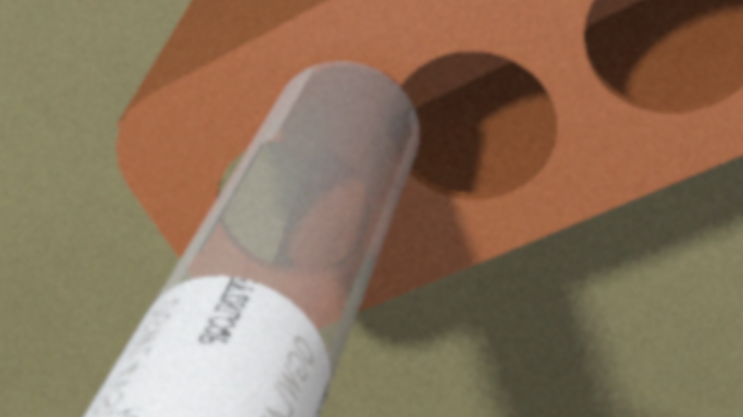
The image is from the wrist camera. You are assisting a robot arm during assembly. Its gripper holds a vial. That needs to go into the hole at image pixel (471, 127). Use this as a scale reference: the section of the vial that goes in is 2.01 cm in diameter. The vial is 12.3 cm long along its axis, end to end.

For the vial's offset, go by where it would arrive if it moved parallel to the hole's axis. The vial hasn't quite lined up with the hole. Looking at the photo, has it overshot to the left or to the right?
It has overshot to the left.

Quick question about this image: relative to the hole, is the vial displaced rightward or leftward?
It's displaced leftward.

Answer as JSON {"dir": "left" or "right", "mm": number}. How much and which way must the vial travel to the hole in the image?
{"dir": "right", "mm": 16.4}

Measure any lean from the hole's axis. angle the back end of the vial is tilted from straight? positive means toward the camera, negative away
+2°

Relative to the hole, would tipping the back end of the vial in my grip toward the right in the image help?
Yes

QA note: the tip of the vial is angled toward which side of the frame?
Right

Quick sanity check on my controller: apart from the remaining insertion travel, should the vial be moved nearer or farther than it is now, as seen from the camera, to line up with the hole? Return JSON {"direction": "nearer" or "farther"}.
{"direction": "nearer"}
